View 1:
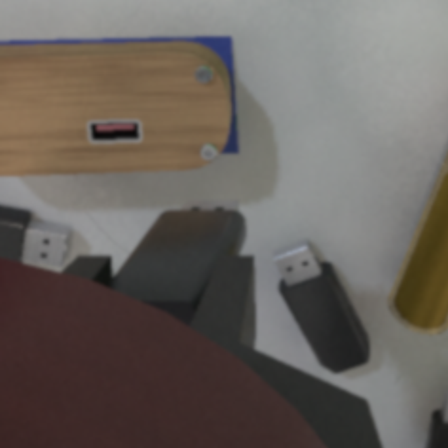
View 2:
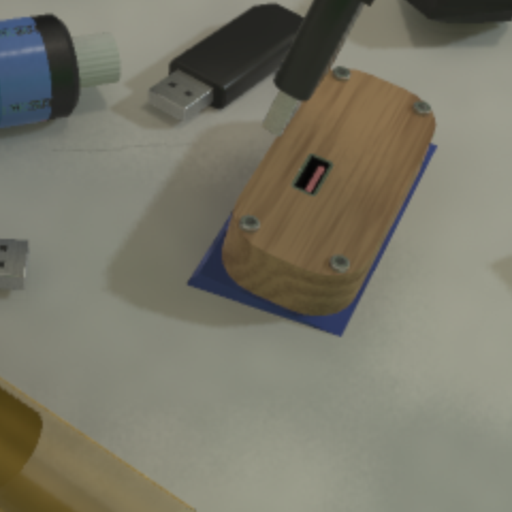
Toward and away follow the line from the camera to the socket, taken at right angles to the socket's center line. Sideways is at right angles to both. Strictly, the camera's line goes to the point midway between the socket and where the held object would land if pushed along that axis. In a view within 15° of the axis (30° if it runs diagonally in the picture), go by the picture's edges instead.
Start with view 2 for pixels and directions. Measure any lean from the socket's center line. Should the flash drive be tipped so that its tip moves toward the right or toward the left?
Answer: Its tip should move toward the right.
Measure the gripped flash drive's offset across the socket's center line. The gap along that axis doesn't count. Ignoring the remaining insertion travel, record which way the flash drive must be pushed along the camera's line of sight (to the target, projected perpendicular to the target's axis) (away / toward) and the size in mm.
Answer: Away, 27.1 mm
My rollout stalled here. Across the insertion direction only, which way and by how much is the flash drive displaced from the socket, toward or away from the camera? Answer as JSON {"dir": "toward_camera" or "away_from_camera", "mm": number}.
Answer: {"dir": "toward_camera", "mm": 27.1}
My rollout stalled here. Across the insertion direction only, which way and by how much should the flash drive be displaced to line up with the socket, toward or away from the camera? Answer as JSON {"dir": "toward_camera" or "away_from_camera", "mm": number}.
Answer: {"dir": "away_from_camera", "mm": 27.1}
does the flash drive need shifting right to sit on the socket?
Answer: yes
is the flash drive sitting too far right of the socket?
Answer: no
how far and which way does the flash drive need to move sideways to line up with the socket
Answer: 10.6 mm right
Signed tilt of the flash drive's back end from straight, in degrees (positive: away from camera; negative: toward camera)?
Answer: +4°
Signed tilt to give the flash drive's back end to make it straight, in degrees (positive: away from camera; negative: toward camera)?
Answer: -4°
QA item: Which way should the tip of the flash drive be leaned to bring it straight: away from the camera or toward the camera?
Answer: The tip should be leaned 4° away from the camera.
